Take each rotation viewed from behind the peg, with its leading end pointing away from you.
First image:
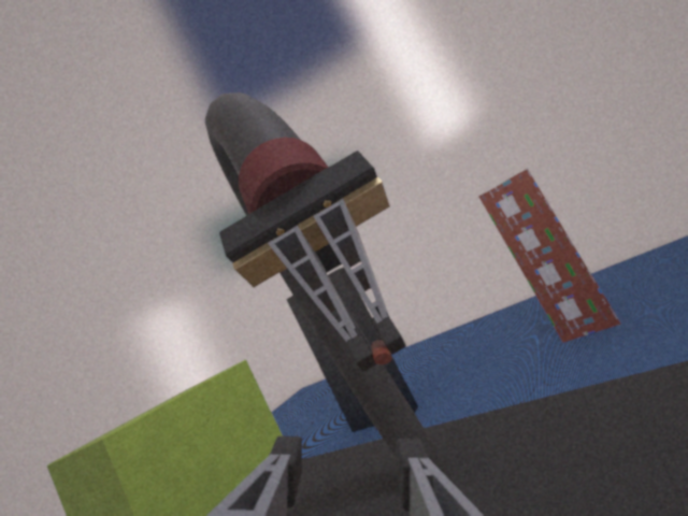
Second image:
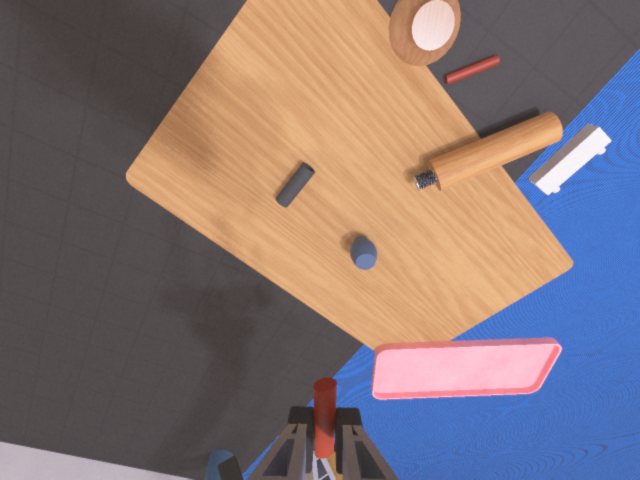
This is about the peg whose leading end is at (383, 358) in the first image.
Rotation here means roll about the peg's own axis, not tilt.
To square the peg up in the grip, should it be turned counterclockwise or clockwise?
clockwise
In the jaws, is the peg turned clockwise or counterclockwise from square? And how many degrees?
17.2° counterclockwise
